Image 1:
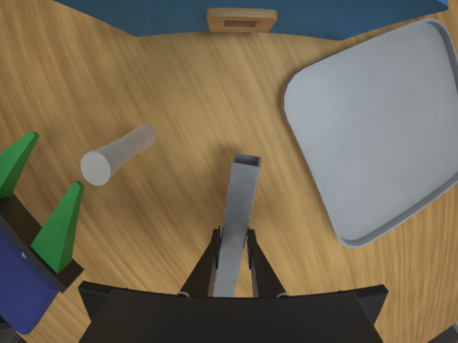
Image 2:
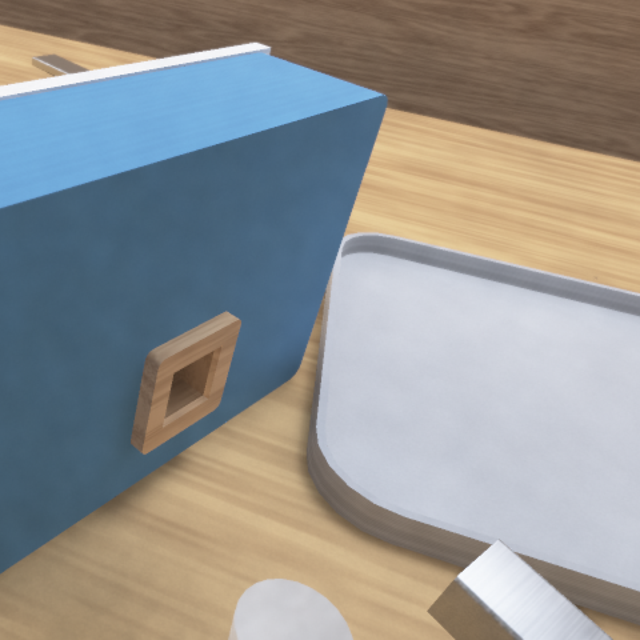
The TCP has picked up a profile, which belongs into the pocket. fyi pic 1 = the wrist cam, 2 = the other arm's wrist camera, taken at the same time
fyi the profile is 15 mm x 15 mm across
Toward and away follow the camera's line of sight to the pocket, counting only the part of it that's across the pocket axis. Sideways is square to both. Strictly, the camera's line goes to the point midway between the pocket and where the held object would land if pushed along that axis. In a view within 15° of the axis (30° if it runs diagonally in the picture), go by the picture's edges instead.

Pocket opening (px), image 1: [240, 25]
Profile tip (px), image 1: [246, 159]
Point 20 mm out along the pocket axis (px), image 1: [240, 64]
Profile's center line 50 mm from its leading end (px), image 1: [234, 233]
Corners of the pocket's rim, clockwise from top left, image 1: [224, 21], [258, 21], [254, 29], [224, 28]
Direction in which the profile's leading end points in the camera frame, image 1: [0.12, -0.89, -0.43]
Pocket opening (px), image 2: [192, 386]
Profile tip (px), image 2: [462, 575]
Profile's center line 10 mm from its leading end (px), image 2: [508, 618]
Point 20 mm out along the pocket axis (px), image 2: [256, 434]
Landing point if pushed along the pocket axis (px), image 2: [201, 385]
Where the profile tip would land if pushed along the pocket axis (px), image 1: [248, 26]
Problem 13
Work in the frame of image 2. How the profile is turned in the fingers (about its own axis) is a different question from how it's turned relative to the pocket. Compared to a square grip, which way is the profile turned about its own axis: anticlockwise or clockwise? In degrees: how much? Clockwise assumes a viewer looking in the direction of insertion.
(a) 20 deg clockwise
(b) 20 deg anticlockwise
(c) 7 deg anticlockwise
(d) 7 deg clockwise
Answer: c
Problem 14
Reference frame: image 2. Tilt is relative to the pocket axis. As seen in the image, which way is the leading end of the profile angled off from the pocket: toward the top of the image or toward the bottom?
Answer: top
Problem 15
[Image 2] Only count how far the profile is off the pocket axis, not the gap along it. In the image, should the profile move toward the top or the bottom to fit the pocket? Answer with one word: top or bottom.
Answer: bottom
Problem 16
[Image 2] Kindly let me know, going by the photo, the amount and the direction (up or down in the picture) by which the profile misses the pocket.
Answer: Up, 2 mm
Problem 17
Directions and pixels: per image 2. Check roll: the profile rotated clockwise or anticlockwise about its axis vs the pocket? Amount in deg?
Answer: Anticlockwise, 8 deg
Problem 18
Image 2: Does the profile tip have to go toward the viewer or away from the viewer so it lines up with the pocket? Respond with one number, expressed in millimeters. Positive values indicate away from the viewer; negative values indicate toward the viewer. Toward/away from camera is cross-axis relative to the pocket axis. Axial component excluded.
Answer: -4
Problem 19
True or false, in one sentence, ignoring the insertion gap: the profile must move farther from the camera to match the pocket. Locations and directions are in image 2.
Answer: False, it must not move farther from the camera.
